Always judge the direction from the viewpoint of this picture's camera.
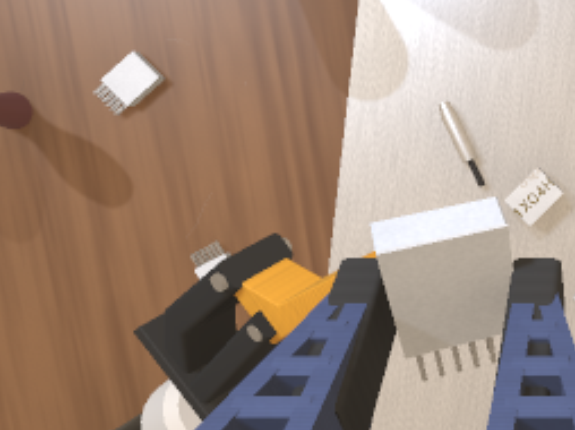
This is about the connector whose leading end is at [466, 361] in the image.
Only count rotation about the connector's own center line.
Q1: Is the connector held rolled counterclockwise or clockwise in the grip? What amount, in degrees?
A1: Counterclockwise, 19.8°
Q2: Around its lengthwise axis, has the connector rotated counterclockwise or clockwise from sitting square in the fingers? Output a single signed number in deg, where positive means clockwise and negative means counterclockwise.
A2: -19.8
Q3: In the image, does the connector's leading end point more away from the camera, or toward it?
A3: Away
